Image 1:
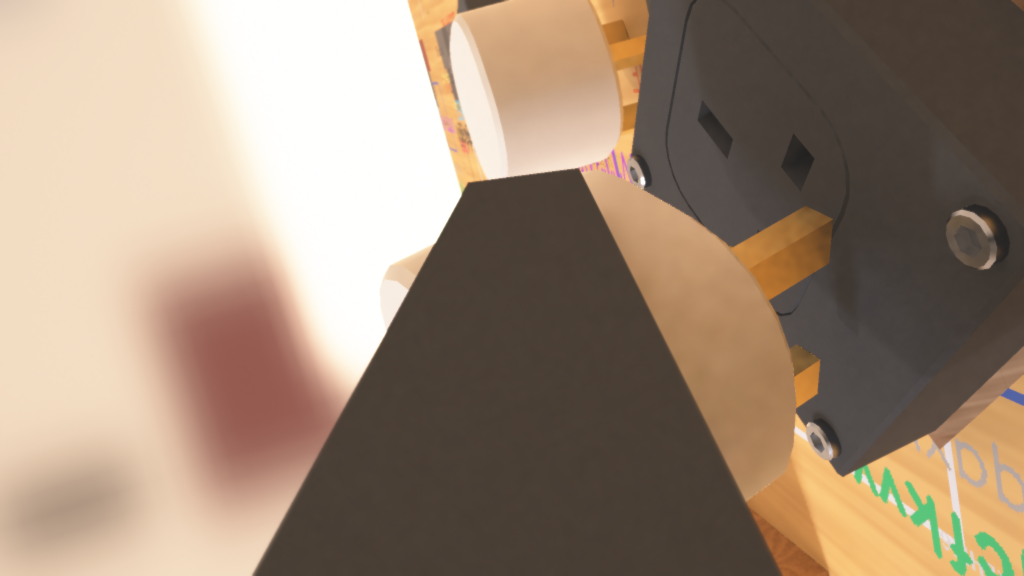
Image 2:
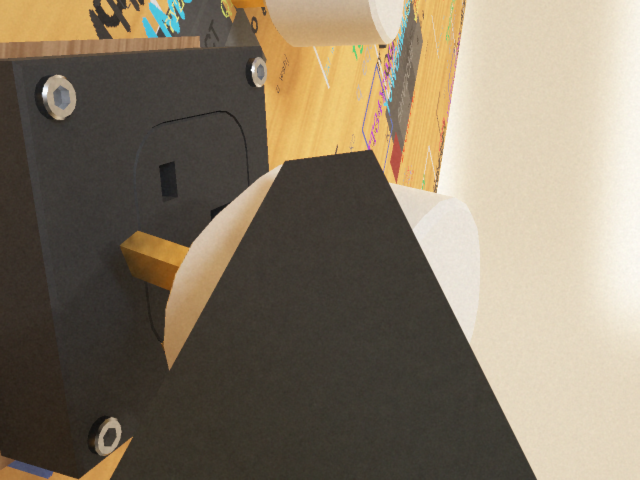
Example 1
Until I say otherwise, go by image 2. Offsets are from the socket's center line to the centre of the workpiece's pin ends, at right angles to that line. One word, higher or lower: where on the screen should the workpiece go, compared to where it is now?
higher
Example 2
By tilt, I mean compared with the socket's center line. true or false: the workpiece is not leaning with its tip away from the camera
false
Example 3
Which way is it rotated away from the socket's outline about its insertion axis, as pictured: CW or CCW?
CCW
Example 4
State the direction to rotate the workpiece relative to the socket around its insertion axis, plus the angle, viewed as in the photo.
clockwise, 22°
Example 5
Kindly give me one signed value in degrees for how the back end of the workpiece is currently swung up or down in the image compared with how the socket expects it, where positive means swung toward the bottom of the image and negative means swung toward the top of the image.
+9°
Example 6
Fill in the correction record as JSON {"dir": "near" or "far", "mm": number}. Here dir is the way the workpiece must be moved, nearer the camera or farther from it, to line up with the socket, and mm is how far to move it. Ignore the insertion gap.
{"dir": "far", "mm": 16}
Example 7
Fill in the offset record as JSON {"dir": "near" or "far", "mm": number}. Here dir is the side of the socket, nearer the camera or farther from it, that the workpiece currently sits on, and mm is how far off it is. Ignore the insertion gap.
{"dir": "near", "mm": 16}
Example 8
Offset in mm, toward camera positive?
16 mm
